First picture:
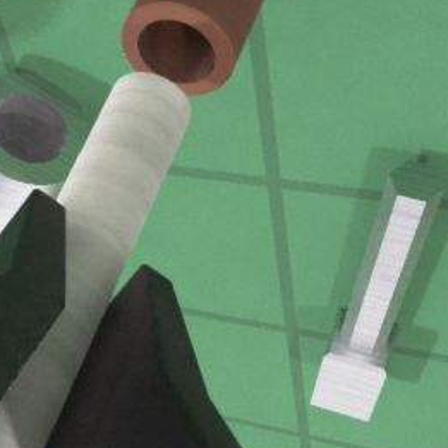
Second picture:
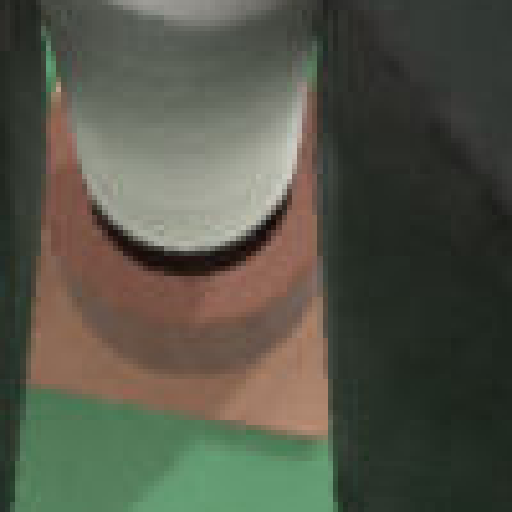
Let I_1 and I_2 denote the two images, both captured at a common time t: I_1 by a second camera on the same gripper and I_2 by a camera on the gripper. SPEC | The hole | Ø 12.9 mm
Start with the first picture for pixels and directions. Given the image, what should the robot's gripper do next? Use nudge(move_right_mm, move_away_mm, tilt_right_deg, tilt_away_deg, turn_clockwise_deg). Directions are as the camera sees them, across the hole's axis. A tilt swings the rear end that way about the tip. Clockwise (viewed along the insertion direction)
nudge(0.0, 0.1, 0, 0, 0)
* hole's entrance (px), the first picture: (176, 52)
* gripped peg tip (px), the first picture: (154, 97)
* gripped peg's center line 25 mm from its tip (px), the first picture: (96, 221)
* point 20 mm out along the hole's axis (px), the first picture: (132, 143)
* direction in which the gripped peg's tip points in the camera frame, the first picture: [0.37, -0.80, 0.47]
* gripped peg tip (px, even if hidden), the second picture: (188, 145)
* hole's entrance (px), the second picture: (189, 173)
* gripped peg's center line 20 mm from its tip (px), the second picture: (184, 76)
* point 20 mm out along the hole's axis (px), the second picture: (186, 112)
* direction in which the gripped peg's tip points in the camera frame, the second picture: [0.00, 0.22, 0.98]
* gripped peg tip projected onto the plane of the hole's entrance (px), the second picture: (189, 175)
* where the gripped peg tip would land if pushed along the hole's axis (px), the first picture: (176, 52)
